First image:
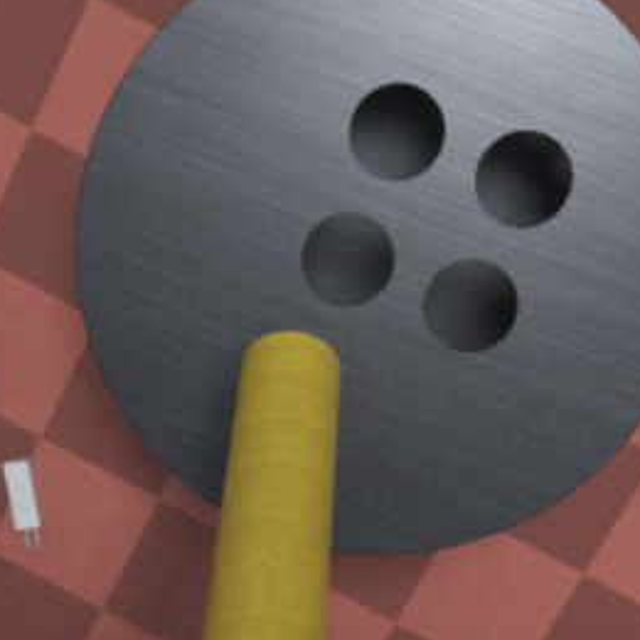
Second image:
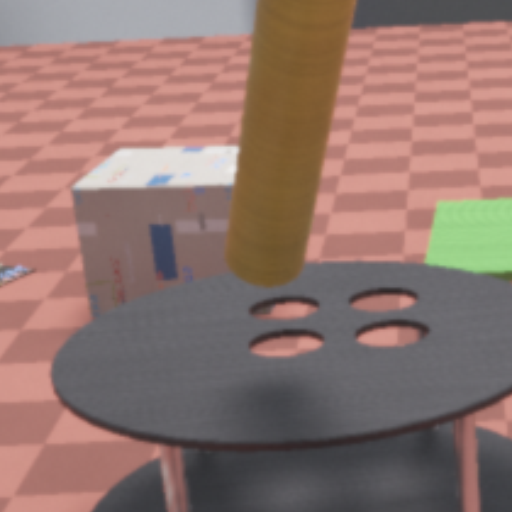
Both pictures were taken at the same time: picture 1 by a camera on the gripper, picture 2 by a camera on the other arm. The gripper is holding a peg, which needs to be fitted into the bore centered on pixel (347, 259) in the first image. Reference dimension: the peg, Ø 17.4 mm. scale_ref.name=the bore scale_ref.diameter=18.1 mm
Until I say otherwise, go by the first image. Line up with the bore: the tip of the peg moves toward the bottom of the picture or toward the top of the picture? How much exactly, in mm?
16.6 mm up
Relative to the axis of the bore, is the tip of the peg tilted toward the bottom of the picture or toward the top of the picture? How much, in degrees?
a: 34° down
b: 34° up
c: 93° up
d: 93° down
b
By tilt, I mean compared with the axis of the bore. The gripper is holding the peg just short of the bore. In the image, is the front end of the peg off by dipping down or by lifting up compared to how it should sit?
up
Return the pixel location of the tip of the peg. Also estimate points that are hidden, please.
(291, 364)
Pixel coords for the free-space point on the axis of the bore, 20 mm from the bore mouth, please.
(345, 267)
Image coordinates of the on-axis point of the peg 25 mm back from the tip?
(281, 468)
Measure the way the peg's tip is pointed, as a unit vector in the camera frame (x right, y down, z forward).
[0.11, -0.73, 0.68]
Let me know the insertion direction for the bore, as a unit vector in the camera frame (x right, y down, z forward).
[0.12, -0.22, 0.97]
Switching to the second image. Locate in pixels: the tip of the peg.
(264, 260)
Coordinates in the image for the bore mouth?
(286, 342)
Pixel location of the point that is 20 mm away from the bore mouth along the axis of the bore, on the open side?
(278, 261)
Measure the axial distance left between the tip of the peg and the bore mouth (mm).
26.3
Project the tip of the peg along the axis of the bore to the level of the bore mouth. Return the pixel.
(276, 371)
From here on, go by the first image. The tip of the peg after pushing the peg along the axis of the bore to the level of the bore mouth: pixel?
(300, 344)
